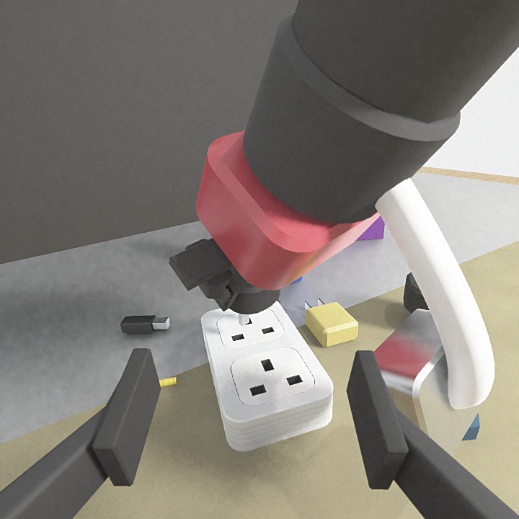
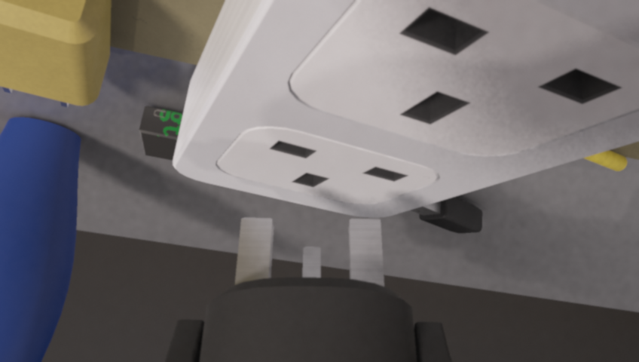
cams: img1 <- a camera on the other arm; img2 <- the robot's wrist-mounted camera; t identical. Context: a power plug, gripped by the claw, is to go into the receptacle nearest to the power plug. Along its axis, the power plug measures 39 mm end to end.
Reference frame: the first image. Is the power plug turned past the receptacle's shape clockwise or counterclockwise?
counterclockwise
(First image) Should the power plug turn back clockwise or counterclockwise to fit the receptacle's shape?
clockwise
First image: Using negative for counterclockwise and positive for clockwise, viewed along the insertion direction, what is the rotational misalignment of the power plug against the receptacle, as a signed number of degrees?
-25°
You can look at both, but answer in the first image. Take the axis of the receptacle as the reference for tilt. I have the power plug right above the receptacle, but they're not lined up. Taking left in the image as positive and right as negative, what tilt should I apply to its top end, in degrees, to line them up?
3°
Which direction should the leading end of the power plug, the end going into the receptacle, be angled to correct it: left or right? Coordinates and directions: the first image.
right
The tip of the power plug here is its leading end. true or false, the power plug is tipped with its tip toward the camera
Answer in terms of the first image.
false
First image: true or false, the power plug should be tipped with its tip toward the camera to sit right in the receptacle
true
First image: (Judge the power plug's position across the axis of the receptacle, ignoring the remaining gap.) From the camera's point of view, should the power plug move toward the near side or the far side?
Toward the near side.
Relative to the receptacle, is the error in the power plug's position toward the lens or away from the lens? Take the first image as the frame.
Away from the lens
